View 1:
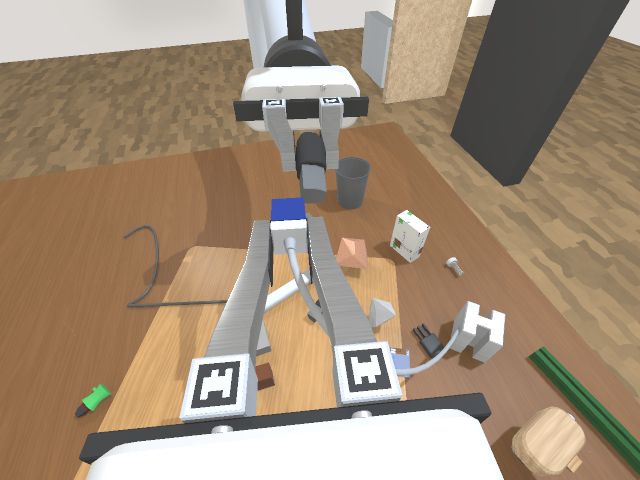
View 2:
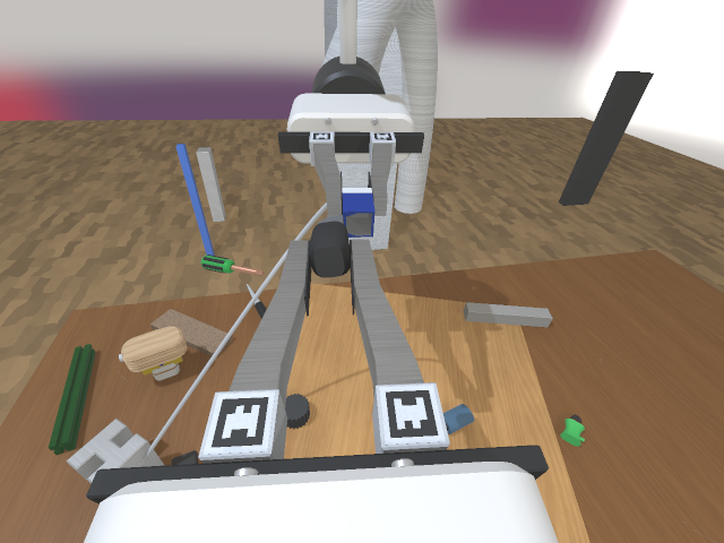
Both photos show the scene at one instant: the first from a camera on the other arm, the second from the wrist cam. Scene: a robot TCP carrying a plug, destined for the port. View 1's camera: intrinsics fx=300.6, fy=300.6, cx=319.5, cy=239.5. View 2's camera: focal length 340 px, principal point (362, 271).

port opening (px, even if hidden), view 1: (289, 211)
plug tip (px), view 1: (313, 196)
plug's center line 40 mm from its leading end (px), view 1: (309, 143)
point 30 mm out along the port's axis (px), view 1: (288, 180)
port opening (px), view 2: (358, 224)
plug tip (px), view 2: (332, 229)
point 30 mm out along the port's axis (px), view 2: (361, 262)
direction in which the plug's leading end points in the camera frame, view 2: [-0.05, -0.42, 0.91]
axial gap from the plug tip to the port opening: 8 mm
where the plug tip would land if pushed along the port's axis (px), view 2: (332, 220)
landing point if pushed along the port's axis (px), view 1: (314, 205)
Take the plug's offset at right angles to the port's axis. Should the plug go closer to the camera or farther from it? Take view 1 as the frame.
Farther
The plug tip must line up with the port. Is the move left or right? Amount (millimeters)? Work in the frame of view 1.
left, 14 mm
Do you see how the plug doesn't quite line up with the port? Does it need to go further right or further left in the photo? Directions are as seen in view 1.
It needs to go further left.
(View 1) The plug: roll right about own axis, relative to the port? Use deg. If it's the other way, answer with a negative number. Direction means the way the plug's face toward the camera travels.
7
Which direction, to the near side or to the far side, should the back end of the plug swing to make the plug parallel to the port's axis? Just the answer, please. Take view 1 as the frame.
far side
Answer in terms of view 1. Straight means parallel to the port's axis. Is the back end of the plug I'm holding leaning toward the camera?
Yes.
